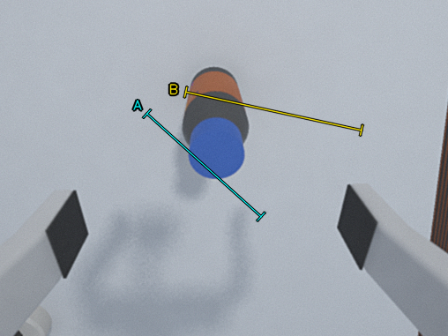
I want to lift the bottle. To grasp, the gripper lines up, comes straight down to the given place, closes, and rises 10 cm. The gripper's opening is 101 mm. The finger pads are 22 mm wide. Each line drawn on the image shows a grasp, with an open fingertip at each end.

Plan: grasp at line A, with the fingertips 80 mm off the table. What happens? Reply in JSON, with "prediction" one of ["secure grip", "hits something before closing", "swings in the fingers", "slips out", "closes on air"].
{"prediction": "slips out"}
